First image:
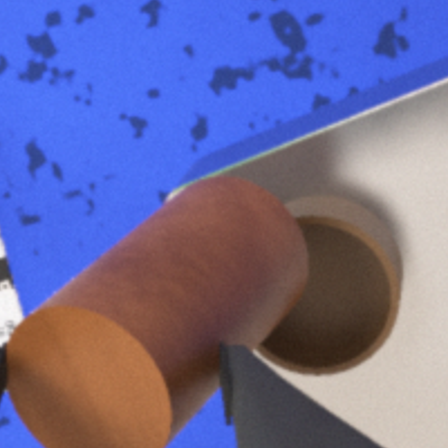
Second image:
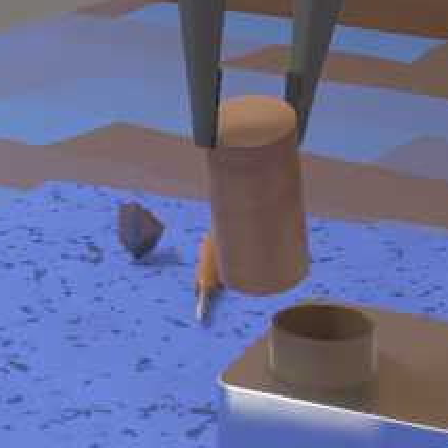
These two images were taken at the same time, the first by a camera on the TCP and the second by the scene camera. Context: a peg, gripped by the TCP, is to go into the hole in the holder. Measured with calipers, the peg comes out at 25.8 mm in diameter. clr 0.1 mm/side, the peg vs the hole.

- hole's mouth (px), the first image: (314, 297)
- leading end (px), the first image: (233, 252)
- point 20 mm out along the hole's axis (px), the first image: (302, 337)
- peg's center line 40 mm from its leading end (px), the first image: (113, 366)
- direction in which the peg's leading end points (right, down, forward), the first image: [0.45, -0.47, 0.76]
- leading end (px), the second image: (263, 267)
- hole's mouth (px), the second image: (324, 322)
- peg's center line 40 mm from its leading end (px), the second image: (250, 146)
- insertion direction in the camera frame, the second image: [0.00, 0.98, 0.19]
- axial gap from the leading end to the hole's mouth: 15.3 mm
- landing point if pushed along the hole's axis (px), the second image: (263, 319)
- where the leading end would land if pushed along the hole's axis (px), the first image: (246, 226)
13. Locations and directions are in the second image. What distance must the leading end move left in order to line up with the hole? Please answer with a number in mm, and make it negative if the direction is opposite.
-16.9
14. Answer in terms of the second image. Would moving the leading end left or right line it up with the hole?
right
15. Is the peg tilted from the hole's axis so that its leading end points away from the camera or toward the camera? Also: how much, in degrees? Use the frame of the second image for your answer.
away, 17°
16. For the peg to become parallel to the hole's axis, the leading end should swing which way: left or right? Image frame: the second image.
left
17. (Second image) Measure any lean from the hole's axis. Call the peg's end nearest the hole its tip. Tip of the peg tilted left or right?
Right
